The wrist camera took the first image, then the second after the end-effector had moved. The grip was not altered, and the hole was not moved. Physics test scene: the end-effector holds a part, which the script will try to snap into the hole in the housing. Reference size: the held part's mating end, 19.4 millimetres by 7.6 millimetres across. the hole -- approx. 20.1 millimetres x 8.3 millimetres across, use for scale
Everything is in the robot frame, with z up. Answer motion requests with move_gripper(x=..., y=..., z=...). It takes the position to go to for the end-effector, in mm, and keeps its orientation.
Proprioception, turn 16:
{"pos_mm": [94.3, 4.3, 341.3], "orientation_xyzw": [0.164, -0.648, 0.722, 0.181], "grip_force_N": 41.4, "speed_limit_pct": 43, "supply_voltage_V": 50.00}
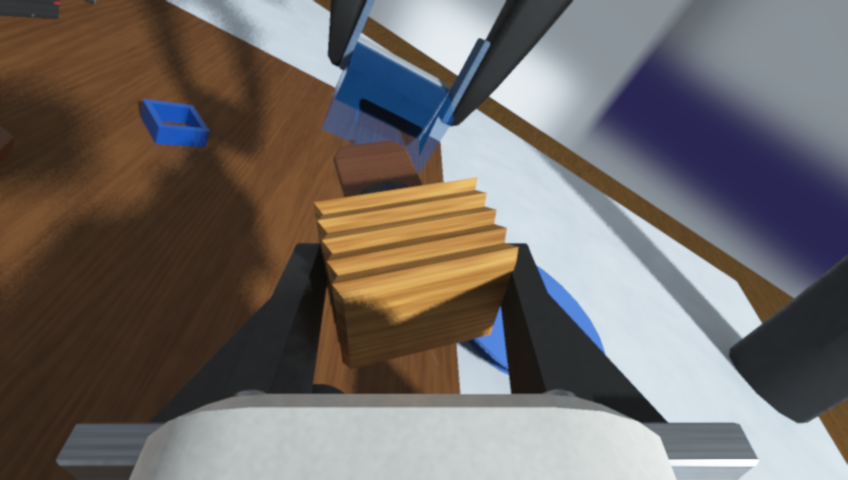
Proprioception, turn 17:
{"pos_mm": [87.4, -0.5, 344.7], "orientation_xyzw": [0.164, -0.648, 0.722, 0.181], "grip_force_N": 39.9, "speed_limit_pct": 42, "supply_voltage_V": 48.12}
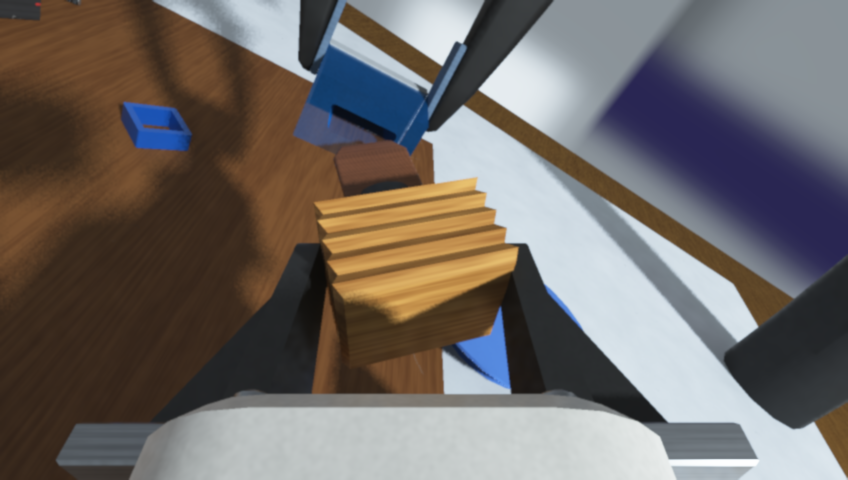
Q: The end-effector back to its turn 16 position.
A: move_gripper(x=94.3, y=4.3, z=341.3)

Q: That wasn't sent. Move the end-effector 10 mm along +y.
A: move_gripper(x=87.4, y=9.5, z=344.7)
